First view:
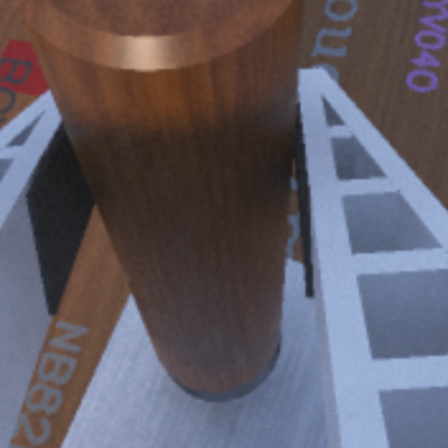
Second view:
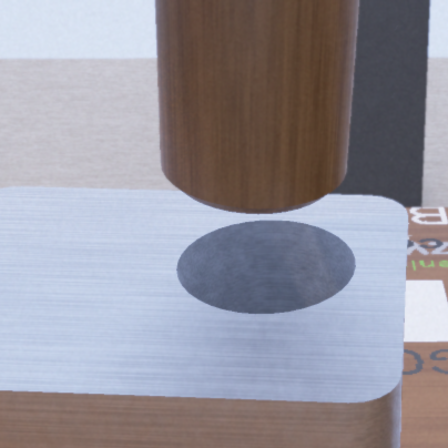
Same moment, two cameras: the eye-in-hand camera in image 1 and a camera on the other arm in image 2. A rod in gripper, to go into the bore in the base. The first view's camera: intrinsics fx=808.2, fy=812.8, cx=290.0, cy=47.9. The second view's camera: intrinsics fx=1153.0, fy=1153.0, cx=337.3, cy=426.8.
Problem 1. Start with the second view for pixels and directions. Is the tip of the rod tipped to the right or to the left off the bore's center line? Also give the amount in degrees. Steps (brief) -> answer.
Tip at x=253, y=175
20 mm back along its center line: x=256, y=48
If it were straight, that would be at x=246, y=48
The difference has a component of 10.0 px to the right
At about 6.98 px/mm, that's 10.0 / 6.98 = 1.4 mm
Its back end leans asin(1.4 / 20) = 4° that way, so its tip points to the left
=> 4° left
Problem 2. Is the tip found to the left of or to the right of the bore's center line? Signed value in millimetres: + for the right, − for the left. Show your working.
Tip at x=253, y=175, bore at x=266, y=264
Gap along the axis ≈ 16.2 mm
Pushed straight in, it lands at x=259, y=265
Its miss has a component of 7.3 px to the left
Scale that way ≈ 6.12 px/mm
Offset = 7.3 / 6.12 = 1.2 mm
=> -1.2
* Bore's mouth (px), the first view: x=220, y=335
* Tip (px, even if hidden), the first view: x=216, y=326
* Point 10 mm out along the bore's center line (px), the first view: x=218, y=326
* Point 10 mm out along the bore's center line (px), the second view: x=263, y=209
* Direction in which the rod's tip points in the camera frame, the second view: [-0.06, 0.77, 0.63]
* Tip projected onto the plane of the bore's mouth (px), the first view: x=221, y=341
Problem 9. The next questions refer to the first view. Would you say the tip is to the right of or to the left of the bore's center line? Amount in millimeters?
0.2 mm right
